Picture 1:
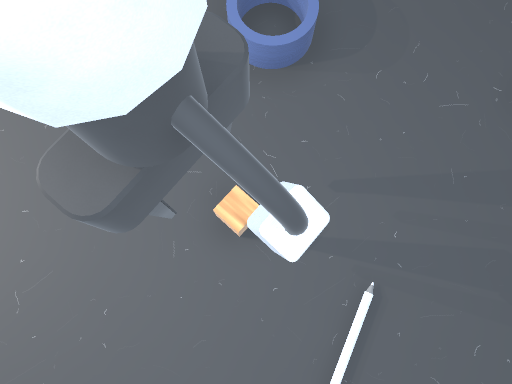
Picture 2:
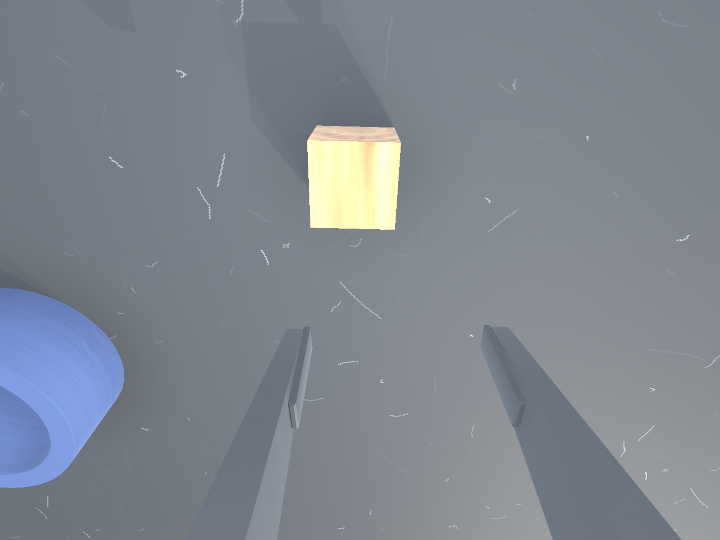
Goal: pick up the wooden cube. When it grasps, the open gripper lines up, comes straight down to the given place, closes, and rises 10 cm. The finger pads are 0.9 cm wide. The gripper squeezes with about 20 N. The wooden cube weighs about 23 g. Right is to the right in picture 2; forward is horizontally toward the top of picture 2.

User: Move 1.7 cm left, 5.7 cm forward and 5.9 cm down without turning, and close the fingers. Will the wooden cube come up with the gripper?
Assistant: No.
